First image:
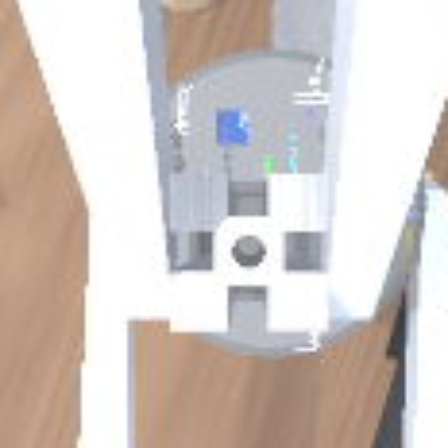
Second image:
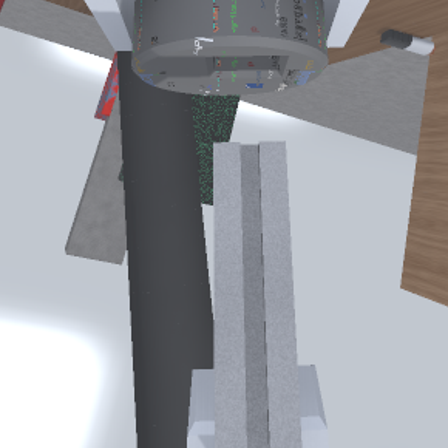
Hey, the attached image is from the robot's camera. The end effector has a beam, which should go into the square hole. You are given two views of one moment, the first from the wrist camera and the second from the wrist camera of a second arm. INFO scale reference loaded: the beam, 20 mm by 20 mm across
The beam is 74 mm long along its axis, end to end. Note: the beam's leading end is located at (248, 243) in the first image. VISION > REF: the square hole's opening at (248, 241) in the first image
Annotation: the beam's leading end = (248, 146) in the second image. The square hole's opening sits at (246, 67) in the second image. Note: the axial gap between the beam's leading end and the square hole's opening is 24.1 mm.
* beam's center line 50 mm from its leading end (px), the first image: (248, 248)
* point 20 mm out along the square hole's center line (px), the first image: (248, 243)
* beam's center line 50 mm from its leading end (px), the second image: (254, 341)
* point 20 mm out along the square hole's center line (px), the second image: (248, 132)
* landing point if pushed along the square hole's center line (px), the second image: (246, 67)
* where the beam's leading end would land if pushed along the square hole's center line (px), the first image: (248, 241)

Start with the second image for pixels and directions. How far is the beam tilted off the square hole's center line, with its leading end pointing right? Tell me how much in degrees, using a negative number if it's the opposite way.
0

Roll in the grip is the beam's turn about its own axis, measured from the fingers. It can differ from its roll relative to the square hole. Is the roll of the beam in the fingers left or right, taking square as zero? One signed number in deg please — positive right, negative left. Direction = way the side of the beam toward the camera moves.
0
